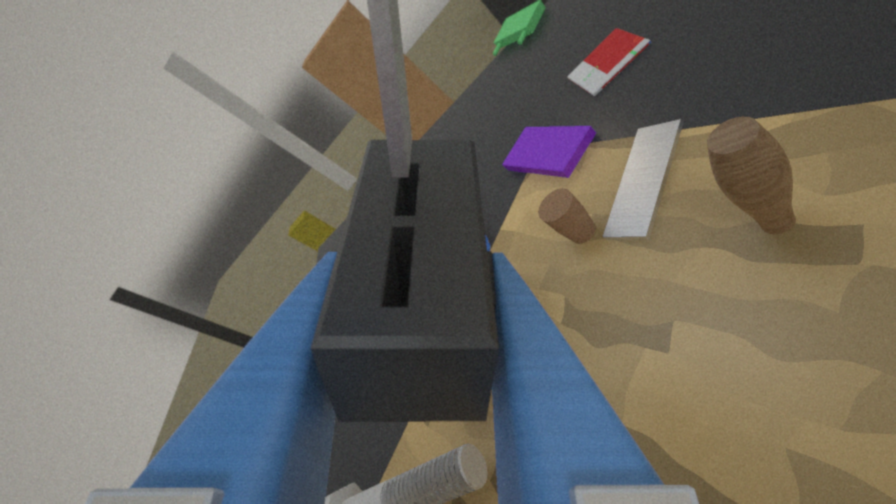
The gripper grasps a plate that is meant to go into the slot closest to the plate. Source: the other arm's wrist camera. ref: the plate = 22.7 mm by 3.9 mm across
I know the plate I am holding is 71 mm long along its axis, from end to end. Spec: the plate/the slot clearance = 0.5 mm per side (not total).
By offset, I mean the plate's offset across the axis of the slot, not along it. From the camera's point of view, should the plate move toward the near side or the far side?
Toward the near side.

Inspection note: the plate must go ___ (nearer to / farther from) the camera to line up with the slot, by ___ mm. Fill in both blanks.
Nearer to, 5.0 mm

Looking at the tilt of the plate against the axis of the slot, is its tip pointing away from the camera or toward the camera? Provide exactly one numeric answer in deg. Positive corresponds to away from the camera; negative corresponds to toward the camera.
-5.8

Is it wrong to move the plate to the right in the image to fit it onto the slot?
No

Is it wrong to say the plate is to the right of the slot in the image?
Yes

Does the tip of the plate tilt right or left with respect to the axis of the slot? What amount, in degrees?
Right, 2.7 deg

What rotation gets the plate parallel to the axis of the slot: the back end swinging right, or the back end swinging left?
Right

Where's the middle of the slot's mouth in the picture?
(408, 186)

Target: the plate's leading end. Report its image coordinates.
(403, 157)

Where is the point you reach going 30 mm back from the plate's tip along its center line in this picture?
(387, 25)

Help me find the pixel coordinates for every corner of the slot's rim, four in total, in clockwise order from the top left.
(401, 162), (419, 162), (415, 215), (394, 215)

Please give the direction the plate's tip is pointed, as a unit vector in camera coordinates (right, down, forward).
[0.05, 0.79, 0.61]

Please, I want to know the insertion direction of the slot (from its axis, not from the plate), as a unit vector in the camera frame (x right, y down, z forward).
[-0.01, 0.73, 0.68]

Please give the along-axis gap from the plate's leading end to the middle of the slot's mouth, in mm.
5.6 mm

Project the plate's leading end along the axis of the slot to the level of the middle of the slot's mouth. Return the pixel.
(404, 176)
